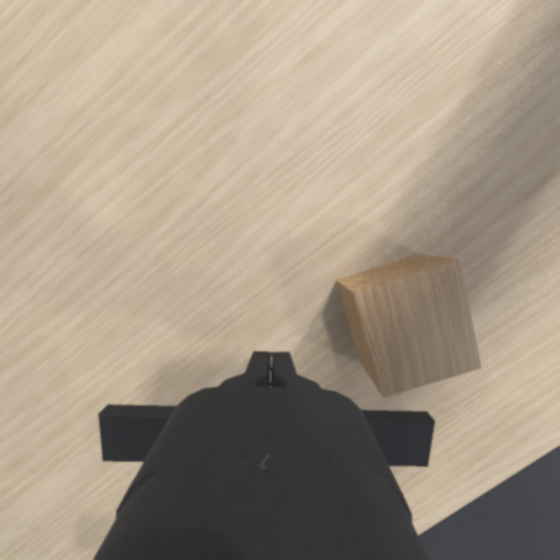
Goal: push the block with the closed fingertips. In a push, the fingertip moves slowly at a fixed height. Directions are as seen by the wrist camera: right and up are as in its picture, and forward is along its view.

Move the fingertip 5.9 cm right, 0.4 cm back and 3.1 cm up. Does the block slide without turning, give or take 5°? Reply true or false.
false

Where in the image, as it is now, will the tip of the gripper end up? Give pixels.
(384, 312)

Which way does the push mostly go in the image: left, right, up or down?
right
